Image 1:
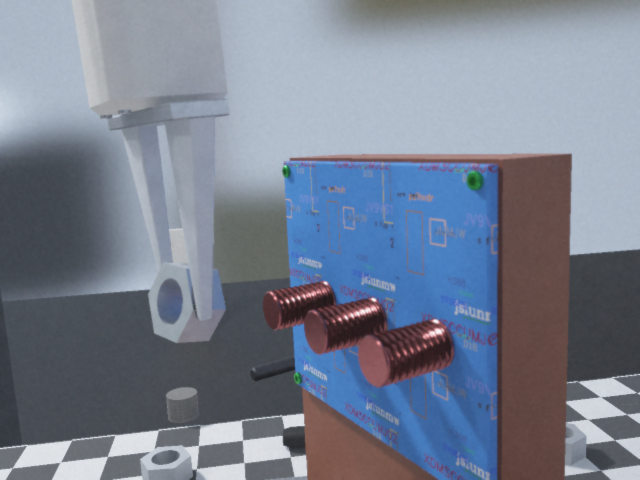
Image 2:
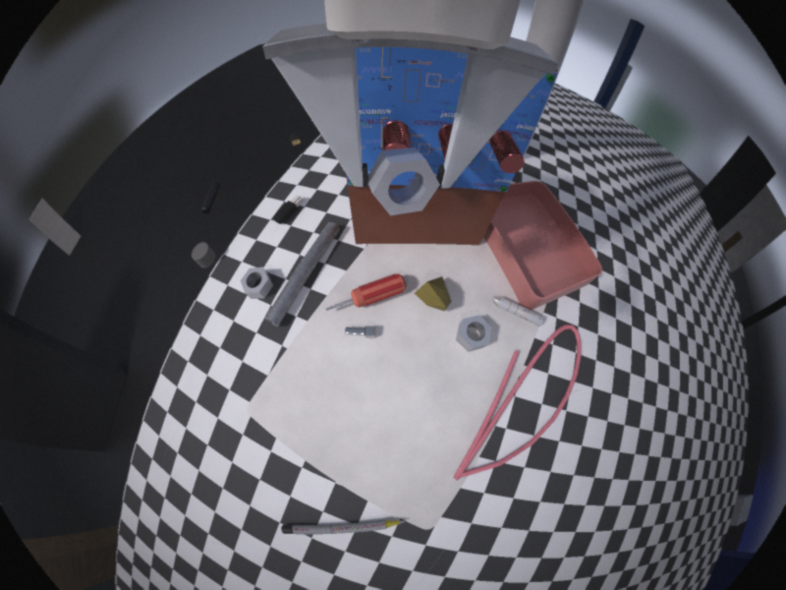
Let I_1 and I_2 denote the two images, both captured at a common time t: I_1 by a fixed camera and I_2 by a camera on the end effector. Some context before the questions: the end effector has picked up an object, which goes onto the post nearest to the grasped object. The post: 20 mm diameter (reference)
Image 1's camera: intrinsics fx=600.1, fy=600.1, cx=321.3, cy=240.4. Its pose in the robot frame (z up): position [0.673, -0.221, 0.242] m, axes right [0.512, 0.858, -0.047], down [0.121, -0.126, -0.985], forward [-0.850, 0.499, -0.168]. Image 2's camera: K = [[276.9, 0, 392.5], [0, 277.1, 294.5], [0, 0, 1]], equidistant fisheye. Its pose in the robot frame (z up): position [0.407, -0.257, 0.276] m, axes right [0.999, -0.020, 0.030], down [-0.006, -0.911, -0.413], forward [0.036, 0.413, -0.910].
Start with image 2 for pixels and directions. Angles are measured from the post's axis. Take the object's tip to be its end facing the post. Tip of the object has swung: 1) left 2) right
1

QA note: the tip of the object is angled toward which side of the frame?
Left

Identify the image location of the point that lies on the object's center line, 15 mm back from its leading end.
(406, 186)

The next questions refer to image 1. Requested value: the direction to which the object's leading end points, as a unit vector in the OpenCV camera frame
[0.69, 0.07, 0.72]

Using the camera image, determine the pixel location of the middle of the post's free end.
(270, 311)

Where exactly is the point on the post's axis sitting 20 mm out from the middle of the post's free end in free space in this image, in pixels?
(232, 318)

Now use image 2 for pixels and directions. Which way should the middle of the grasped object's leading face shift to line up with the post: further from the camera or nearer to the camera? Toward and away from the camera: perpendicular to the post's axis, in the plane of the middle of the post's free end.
Further

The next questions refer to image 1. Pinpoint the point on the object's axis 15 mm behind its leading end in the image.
(173, 301)

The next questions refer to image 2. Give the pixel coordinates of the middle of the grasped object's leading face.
(398, 174)

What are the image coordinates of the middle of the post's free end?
(397, 154)

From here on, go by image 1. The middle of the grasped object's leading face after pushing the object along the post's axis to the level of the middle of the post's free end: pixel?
(268, 289)

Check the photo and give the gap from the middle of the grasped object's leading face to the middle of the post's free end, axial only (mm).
33.7 mm

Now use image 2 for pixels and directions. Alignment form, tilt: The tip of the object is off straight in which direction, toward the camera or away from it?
The tip is off straight by 12° away from the camera.

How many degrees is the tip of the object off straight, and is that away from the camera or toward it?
12°, away from the camera

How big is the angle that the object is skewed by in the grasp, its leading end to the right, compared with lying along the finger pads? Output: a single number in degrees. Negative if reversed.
-14

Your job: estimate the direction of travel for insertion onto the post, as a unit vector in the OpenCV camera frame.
[-0.02, -0.91, 0.41]

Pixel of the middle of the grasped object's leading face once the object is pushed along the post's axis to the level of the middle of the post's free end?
(396, 141)

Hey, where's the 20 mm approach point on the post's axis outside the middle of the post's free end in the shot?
(397, 173)

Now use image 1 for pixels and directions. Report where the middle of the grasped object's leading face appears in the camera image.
(202, 301)

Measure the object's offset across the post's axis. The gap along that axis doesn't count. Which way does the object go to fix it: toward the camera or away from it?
Away from the camera, 2.2 mm.
